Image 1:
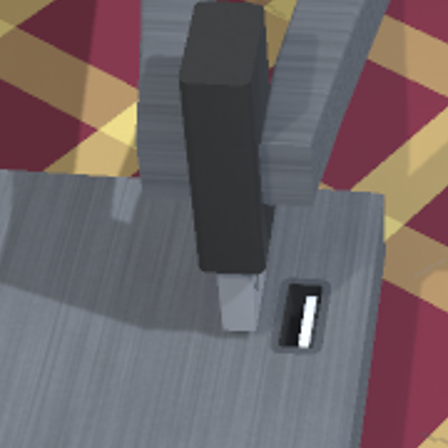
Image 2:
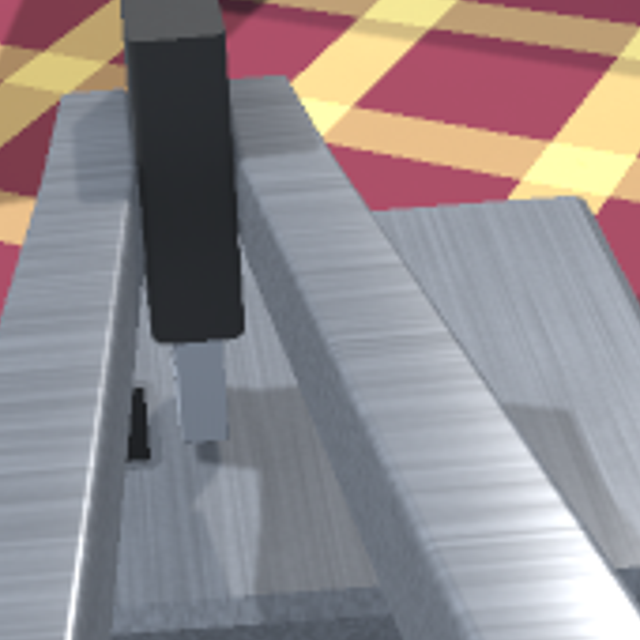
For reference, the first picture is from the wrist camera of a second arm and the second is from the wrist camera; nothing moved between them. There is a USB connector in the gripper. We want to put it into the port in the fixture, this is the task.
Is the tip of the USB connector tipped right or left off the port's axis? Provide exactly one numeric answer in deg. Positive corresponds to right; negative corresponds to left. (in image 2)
0
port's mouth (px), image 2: [123, 425]
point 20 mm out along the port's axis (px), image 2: [106, 244]
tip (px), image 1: [244, 300]

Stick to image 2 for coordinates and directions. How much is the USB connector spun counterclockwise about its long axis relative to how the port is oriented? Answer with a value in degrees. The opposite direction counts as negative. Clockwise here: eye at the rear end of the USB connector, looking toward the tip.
1

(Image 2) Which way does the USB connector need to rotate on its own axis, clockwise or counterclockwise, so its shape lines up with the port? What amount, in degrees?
clockwise, 1°
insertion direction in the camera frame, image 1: [-0.04, 0.65, 0.76]
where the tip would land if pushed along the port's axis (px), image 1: [245, 310]
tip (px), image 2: [200, 406]
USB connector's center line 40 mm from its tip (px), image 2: [171, 27]
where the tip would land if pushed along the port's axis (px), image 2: [201, 421]
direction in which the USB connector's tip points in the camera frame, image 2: [0.09, 0.93, 0.35]
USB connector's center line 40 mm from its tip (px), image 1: [223, 59]
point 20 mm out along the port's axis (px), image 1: [294, 203]

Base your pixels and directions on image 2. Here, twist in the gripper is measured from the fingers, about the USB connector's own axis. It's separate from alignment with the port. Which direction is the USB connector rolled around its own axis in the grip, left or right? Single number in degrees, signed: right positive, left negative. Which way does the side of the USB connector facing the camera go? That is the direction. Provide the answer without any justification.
0
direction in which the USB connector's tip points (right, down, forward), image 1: [-0.04, 0.65, 0.76]
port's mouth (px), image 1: [300, 315]
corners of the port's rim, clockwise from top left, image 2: [97, 391], [144, 387], [150, 461], [100, 464]
